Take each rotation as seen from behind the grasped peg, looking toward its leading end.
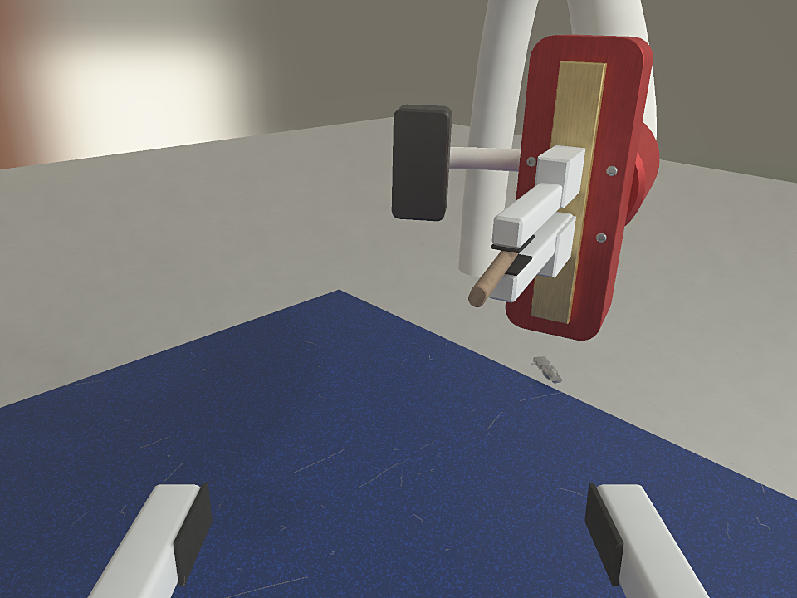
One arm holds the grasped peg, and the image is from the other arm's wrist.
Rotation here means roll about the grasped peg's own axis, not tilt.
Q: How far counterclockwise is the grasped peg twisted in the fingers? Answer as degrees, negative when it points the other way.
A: +16
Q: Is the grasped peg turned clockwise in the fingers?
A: no
